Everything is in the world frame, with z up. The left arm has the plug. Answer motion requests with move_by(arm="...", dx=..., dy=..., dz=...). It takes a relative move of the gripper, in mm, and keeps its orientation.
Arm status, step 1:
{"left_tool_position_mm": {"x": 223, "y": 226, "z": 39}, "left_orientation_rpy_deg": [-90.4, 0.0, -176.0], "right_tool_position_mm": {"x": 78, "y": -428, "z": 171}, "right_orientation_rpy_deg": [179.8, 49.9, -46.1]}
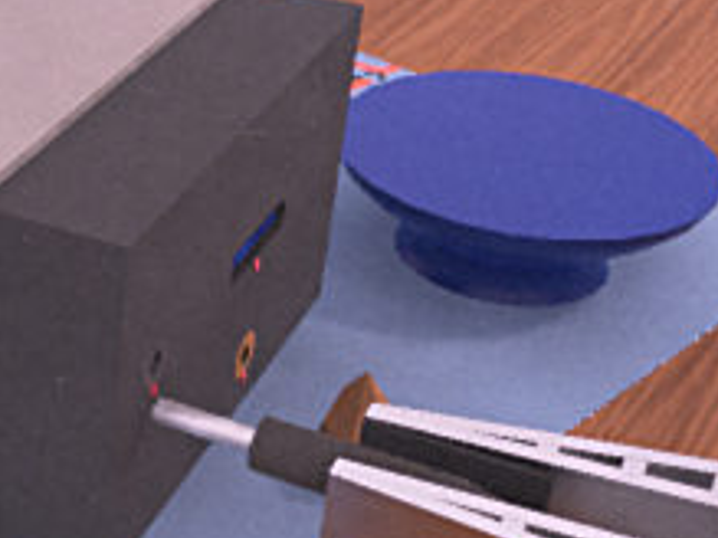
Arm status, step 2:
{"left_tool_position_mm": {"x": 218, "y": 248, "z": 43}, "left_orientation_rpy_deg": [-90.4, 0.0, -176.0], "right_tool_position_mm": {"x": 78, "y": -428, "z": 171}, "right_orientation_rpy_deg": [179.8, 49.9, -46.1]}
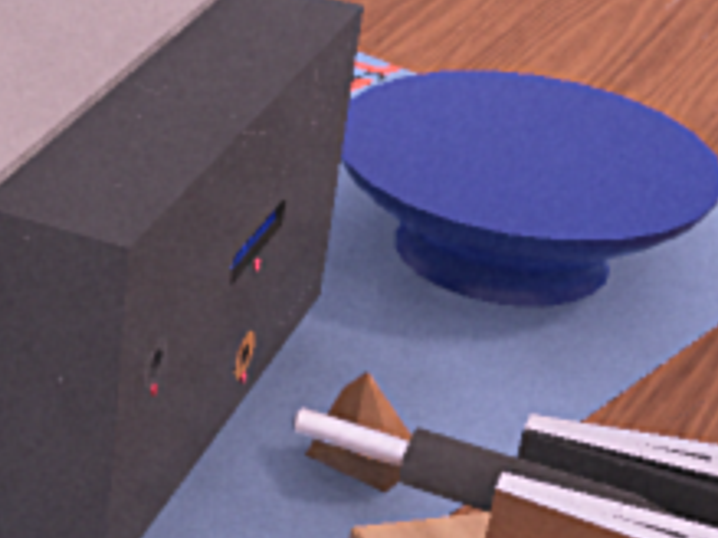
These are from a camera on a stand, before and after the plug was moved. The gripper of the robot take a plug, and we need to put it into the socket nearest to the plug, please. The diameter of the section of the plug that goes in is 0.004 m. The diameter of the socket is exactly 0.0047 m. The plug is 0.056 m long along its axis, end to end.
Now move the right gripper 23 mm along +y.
move_by(arm="right", dx=0, dy=23, dz=0)

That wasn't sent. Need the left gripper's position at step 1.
{"x": 223, "y": 226, "z": 39}
